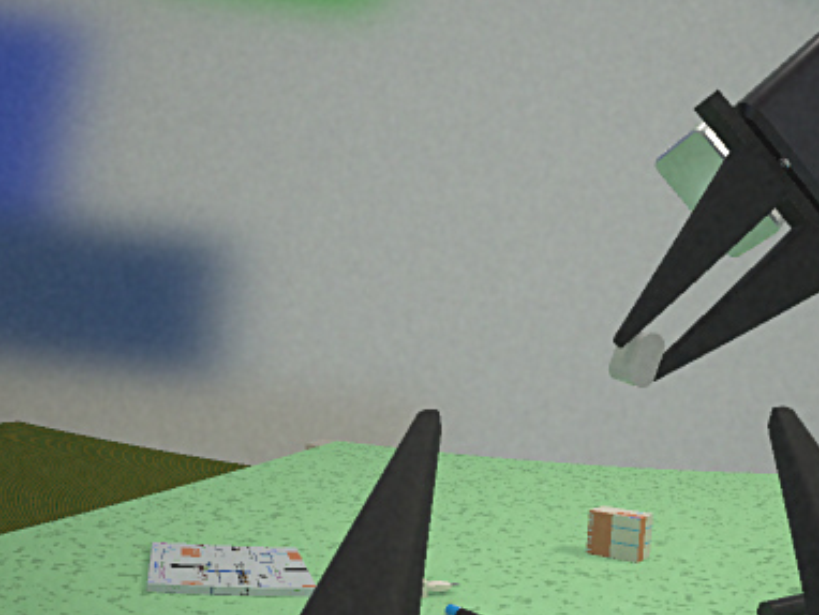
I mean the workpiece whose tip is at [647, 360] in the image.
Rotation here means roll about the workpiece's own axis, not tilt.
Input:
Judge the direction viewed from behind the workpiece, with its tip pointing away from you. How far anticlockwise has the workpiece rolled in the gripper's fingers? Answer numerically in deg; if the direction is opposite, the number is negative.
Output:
-29
